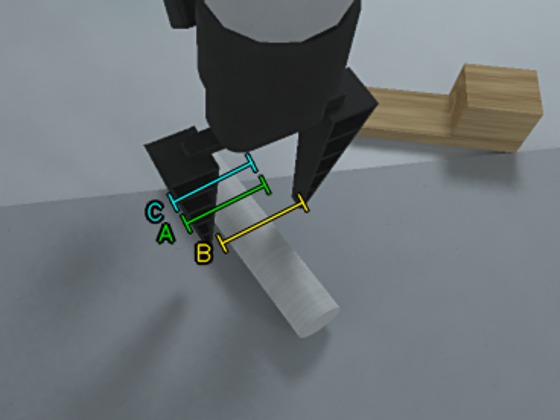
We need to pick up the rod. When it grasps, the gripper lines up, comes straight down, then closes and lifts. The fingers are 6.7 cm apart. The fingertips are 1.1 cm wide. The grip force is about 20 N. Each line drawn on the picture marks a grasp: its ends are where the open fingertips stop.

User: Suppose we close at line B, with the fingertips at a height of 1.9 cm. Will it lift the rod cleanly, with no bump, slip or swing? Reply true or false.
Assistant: true
